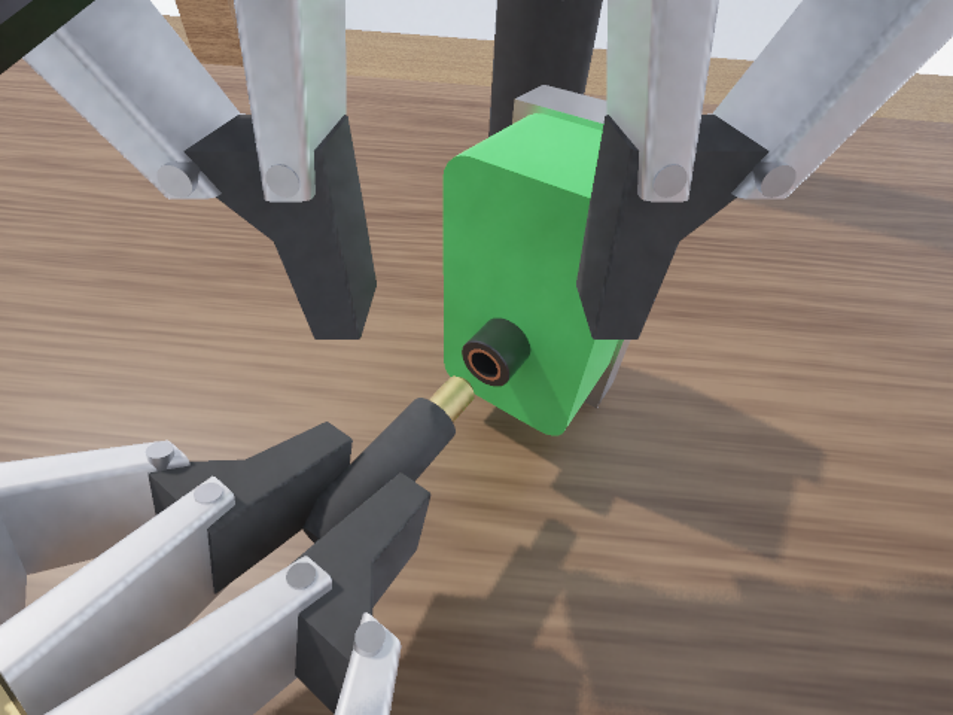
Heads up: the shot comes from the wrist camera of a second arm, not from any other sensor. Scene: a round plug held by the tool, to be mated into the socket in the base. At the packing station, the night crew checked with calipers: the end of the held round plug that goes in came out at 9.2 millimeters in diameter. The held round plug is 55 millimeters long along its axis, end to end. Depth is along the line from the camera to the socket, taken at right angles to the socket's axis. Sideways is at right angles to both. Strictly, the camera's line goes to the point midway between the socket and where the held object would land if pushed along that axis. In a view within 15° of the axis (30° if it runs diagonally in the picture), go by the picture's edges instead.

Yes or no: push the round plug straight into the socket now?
Yes. It's lined up and straight, so slide it straight in.
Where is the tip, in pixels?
[464, 386]
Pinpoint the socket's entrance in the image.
[484, 364]
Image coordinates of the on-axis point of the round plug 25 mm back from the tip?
[407, 447]
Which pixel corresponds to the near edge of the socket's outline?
[490, 357]
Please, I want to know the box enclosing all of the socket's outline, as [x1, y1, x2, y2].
[471, 351, 497, 377]
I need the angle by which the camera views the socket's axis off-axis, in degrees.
54
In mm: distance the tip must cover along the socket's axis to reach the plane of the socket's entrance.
10.3 mm
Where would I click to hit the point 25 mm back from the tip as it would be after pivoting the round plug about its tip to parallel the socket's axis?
[407, 446]
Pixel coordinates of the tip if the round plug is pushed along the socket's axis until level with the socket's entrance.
[484, 364]
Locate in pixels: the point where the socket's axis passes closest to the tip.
[464, 386]
